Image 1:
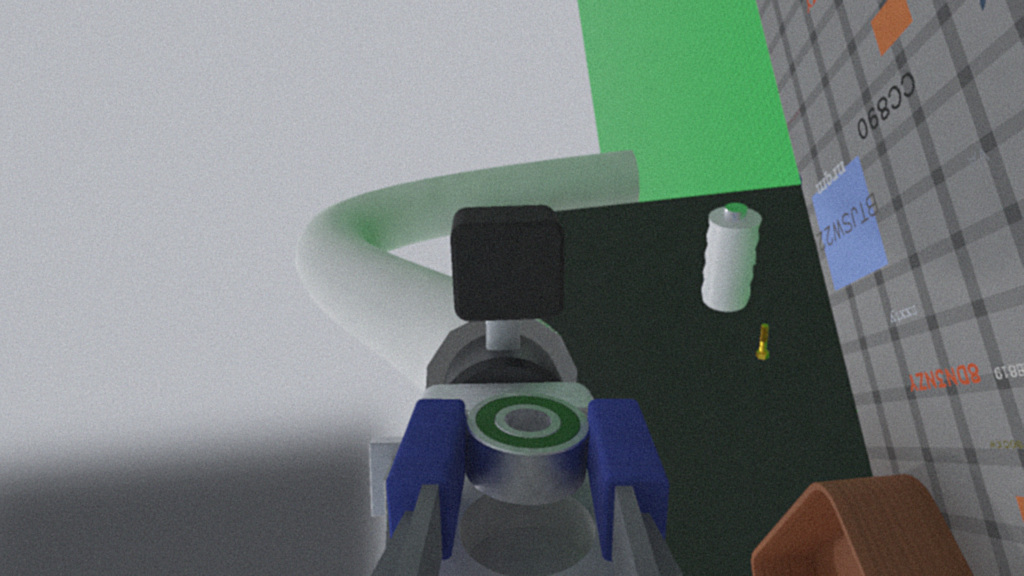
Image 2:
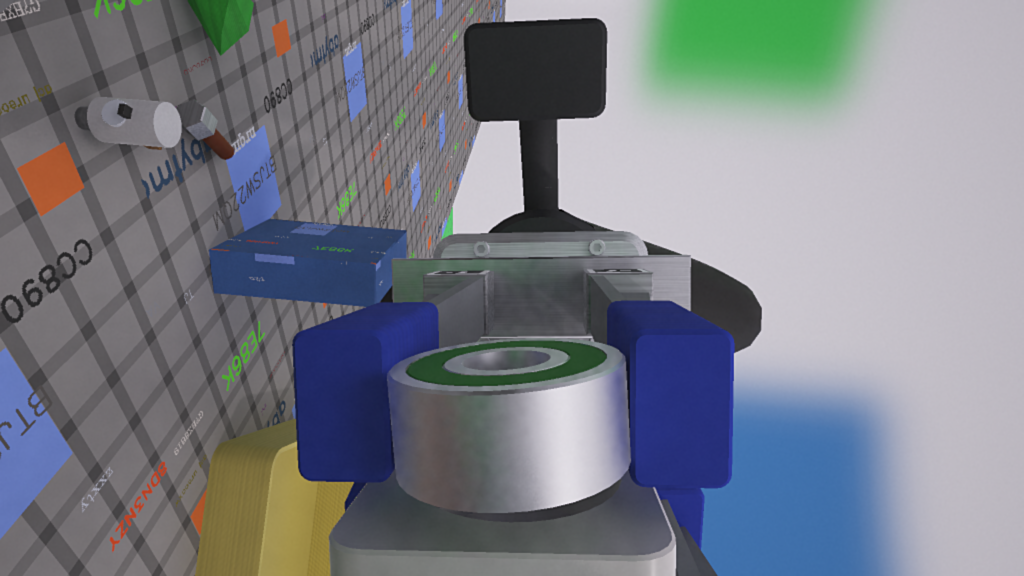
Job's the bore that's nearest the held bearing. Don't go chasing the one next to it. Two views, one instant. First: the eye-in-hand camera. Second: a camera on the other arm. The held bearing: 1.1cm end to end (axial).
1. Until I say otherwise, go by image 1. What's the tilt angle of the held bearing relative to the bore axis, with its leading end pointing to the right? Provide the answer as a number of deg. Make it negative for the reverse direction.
-3
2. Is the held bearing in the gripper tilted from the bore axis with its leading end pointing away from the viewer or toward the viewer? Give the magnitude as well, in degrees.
1° toward
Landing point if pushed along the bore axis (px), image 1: (525, 491)
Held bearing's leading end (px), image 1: (525, 466)
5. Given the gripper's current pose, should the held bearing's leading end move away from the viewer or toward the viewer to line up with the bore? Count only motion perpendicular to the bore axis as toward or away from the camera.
Toward
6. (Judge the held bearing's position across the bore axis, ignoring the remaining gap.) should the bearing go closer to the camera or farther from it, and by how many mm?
closer to the camera, 10 mm
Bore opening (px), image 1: (526, 525)
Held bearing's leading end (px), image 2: (513, 457)
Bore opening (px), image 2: (517, 472)
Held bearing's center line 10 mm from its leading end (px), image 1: (527, 422)
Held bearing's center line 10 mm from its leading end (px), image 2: (506, 365)
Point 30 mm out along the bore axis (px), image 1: (526, 381)
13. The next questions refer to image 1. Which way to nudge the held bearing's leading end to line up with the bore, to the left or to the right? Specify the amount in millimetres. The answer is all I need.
0 mm
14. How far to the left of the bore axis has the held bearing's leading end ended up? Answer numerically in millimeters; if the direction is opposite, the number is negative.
0
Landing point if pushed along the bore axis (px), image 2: (514, 511)
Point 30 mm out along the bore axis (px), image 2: (513, 231)
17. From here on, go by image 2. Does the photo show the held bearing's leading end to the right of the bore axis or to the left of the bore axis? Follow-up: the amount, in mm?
0 mm
